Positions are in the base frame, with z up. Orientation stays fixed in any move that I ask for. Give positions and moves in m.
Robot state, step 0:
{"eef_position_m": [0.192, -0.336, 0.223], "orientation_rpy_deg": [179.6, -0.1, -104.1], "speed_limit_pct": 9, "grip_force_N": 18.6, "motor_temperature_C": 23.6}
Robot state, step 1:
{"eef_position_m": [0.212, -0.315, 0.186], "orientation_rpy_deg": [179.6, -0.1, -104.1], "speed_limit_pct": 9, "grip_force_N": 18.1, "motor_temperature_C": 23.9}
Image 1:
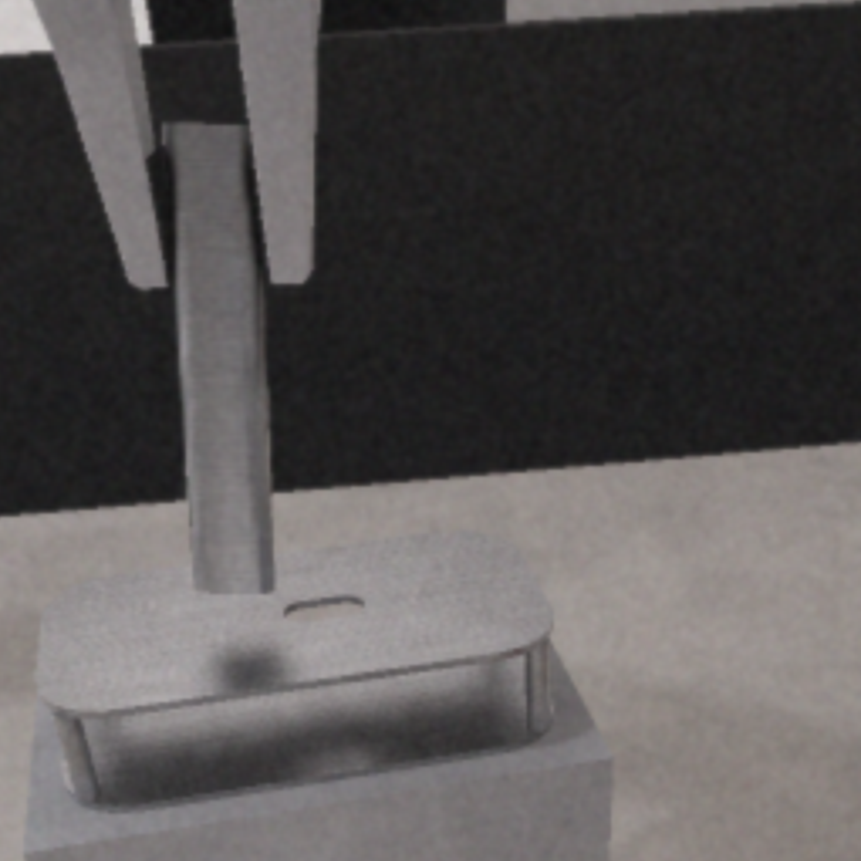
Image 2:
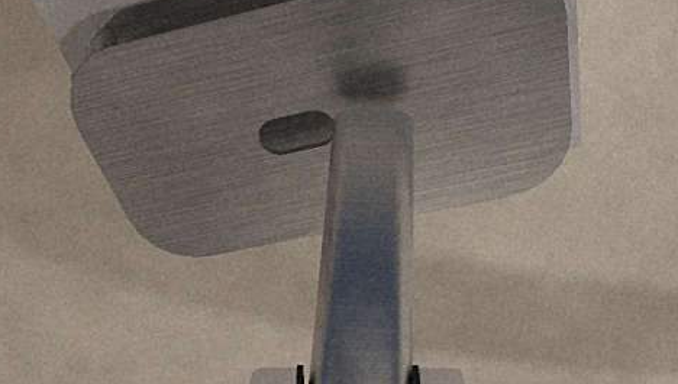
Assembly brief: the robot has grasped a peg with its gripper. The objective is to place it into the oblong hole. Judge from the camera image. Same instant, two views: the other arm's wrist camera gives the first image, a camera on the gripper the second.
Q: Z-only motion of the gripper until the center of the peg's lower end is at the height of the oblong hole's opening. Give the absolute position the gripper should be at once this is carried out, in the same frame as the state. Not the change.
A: [0.212, -0.315, 0.177]
